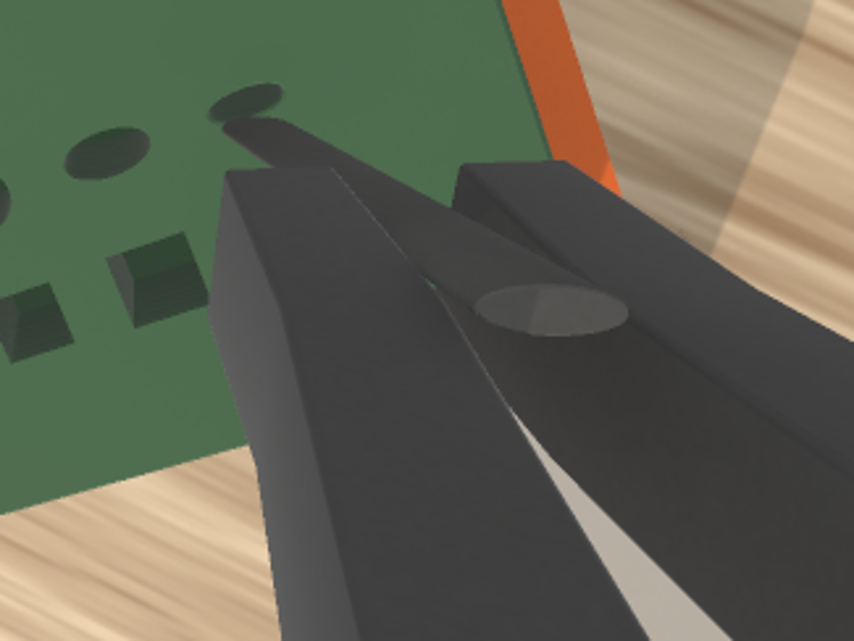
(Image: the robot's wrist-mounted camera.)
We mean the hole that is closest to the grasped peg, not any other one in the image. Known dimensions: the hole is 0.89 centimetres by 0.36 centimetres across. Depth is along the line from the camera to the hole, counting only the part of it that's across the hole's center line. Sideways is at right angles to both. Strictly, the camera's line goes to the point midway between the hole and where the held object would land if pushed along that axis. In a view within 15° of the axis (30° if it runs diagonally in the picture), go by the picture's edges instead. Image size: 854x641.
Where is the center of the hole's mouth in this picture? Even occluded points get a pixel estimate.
(246, 103)
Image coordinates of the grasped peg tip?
(258, 129)
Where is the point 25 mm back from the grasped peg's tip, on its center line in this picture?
(314, 163)
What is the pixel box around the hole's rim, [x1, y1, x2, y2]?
[209, 83, 283, 122]
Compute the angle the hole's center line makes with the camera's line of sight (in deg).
15.2
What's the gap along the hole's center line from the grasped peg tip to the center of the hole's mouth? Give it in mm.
8 mm
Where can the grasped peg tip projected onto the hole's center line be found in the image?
(252, 120)
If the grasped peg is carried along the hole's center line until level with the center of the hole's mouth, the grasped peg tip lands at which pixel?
(252, 112)
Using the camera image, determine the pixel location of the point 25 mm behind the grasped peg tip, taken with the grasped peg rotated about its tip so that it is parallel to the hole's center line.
(283, 199)
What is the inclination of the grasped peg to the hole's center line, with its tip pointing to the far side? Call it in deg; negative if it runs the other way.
+5.4
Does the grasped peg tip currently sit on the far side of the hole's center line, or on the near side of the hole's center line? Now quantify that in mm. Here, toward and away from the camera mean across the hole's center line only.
1 mm to the far side
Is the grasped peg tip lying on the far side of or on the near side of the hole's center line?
far side
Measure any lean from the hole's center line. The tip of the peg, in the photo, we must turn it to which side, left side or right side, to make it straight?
right
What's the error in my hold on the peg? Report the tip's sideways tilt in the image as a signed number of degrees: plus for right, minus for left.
-8.5°
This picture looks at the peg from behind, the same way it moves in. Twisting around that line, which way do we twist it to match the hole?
Counterclockwise.
